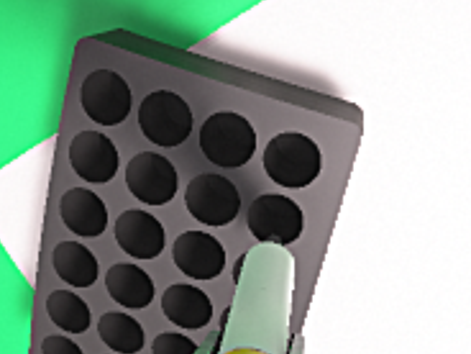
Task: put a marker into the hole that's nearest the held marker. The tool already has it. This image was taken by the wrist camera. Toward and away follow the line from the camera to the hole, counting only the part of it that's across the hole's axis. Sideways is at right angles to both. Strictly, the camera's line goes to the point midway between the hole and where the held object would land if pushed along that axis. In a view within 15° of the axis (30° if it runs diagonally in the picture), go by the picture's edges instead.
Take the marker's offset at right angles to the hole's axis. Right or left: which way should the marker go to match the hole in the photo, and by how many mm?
Left, 2.1 mm

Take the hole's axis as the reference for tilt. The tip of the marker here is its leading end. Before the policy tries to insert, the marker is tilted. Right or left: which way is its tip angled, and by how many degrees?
Left, 4 degrees

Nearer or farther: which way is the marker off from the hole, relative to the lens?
Farther

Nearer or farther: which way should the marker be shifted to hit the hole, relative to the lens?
Nearer
